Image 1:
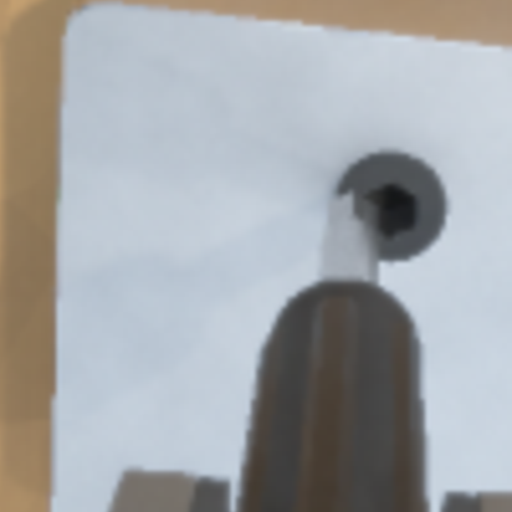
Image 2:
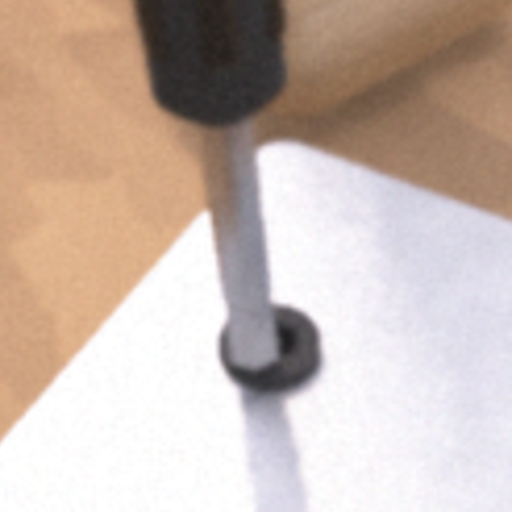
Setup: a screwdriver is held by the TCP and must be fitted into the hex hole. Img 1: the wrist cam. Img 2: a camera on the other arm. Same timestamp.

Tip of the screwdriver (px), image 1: (351,216)
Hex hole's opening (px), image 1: (390,212)
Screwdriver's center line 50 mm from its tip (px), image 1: (342,392)
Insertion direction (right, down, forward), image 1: [0.00, -0.53, 0.85]
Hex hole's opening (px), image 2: (270,339)
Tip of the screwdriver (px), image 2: (254,353)
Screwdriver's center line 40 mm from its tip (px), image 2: (218,78)
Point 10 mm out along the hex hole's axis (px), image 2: (271,280)
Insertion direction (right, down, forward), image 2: [-0.01, 0.71, 0.70]
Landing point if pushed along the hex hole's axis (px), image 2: (254,362)
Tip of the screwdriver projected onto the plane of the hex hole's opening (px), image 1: (352,210)

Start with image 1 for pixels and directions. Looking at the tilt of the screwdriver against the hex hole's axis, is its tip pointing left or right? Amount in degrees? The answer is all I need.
Left, 0.3°

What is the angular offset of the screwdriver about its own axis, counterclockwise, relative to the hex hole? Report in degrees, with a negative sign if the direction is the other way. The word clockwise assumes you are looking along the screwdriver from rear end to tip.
2.7

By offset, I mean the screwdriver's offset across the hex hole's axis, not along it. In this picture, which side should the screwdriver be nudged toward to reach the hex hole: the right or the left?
It should be nudged toward the right.

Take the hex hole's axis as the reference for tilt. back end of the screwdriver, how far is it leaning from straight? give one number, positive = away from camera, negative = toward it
-6.9°

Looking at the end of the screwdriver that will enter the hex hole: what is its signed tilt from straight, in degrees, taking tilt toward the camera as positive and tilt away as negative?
-6.9°

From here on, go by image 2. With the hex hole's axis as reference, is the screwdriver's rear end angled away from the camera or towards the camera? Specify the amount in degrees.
Away, 3.1°

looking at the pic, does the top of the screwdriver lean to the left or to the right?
left

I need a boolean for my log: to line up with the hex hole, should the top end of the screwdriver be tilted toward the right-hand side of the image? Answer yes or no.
yes
